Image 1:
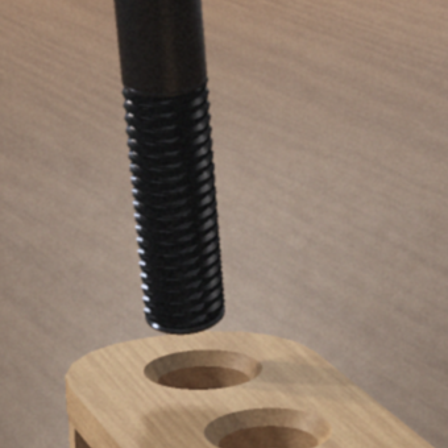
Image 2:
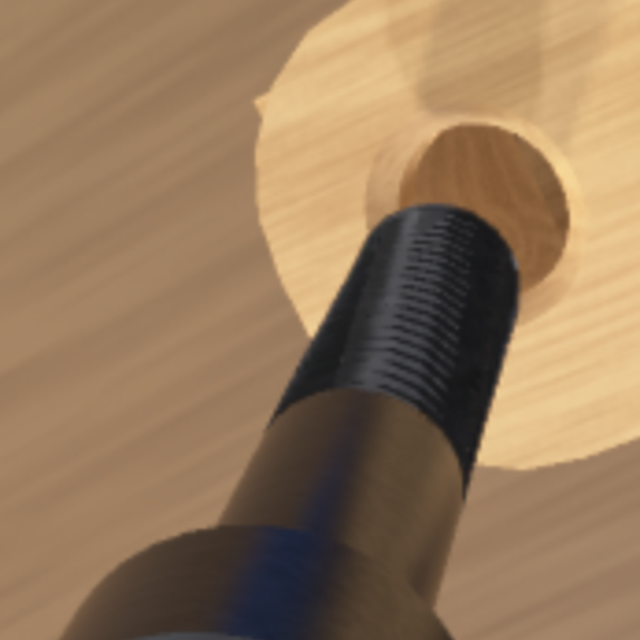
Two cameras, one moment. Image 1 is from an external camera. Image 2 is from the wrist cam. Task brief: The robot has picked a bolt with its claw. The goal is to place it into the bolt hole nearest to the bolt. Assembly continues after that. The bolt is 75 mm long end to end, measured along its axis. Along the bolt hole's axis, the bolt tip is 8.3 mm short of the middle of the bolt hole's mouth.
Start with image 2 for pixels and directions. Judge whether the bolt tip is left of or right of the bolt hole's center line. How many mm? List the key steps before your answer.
Tip at [440, 280], bolt hole at [474, 219]
Gap along the axis ≈ 8.3 mm
Pushed straight in, it lands at [477, 251]
Its miss has a component of 1.7 px right
Scale that way ≈ 12.88 px/mm
Offset = 1.7 / 12.88 = 0.1 mm
=> Right, 0.1 mm
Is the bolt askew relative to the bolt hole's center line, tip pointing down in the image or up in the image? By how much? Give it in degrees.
Up, 2°
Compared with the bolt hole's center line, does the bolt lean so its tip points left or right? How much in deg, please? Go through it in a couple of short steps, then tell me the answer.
Tip at [440, 280]
50 mm back along its center line: [318, 585]
If it were straight, that would be at [101, 546]
The difference has a component of 204.4 px right
At about 18.71 px/mm, that's 204.4 / 18.71 = 10.9 mm
Its back end leans asin(10.9 / 50) = 13° that way, so its tip points left
=> Left, 13°
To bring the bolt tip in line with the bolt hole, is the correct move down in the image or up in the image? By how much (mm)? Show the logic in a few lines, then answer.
Tip at [440, 280], bolt hole at [474, 219]
Gap along the axis ≈ 8.3 mm
Pushed straight in, it lands at [477, 251]
Its miss has a component of 31.9 px down in the image
Scale that way ≈ 13.23 px/mm
Offset = 31.9 / 13.23 = 2.4 mm
=> Up, 2.4 mm
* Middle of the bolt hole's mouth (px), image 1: [203, 369]
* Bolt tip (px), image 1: [185, 315]
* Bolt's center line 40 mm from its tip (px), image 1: [163, 62]
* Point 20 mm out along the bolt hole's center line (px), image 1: [200, 237]
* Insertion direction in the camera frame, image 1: [-0.02, 0.96, 0.27]
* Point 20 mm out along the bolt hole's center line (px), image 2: [376, 292]
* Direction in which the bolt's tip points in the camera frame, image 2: [0.00, -0.42, 0.91]
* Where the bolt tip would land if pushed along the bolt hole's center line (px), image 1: [186, 369]
